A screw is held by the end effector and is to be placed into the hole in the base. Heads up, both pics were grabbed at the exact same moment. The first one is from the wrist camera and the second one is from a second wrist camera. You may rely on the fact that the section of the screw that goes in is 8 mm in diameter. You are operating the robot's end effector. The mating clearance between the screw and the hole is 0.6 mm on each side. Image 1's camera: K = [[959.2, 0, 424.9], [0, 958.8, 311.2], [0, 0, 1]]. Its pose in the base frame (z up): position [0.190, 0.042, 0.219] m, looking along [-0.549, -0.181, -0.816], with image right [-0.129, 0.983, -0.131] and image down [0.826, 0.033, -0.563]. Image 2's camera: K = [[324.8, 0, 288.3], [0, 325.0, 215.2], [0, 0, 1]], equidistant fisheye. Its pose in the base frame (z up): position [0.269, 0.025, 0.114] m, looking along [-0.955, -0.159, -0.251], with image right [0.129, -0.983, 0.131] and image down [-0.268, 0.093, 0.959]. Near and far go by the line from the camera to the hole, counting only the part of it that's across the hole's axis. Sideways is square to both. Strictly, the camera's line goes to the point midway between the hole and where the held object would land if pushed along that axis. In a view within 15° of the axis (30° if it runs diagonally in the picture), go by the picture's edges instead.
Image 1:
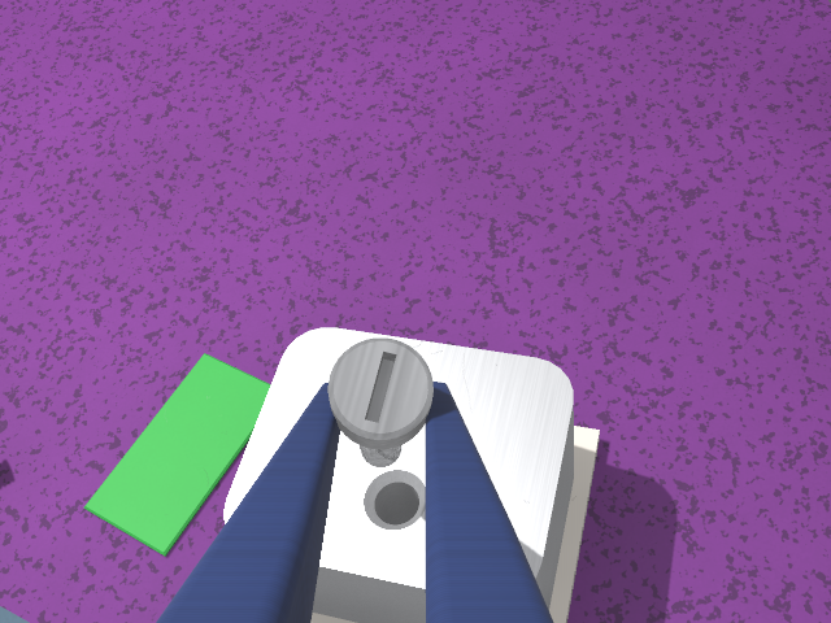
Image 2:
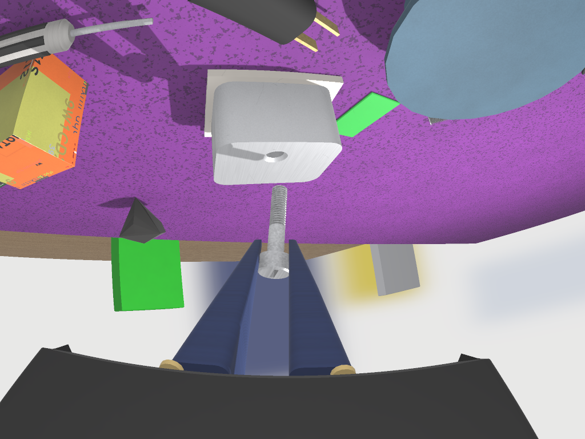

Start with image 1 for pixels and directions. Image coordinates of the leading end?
[380, 447]

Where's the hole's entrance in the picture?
[395, 499]

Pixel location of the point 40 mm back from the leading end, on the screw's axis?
[380, 396]

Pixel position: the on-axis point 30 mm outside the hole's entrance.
[368, 430]

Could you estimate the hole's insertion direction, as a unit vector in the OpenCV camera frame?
[0.13, 0.56, 0.82]

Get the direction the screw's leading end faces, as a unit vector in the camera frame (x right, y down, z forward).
[-0.04, 0.32, 0.94]

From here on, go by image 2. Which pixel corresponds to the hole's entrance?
[275, 157]

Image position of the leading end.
[279, 189]

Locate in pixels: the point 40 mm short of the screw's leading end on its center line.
[274, 261]

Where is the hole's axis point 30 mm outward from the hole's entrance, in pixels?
[282, 212]

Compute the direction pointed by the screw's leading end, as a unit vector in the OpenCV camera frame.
[0.04, -0.86, 0.50]

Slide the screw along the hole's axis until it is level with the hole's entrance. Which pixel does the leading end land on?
[275, 159]

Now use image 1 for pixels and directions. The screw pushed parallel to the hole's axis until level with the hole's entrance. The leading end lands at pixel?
[395, 484]

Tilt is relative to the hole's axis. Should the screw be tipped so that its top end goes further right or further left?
left

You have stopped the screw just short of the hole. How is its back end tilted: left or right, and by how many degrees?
Right, 3.7°

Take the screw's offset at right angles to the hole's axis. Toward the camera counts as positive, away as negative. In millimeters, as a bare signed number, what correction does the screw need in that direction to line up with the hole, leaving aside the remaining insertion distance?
3.1

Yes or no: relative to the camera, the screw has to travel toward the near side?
Yes

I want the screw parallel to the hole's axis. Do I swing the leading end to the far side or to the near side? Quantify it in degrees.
near side, 18.2°

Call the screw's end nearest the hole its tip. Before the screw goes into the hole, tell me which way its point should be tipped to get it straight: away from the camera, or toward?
Toward

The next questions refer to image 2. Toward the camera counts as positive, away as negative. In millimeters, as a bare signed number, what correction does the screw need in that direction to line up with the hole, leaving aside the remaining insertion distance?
3.2

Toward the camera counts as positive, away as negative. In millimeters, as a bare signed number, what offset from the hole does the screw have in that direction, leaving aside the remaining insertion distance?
-3.2

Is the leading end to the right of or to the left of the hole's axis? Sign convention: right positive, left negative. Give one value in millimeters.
+0.1
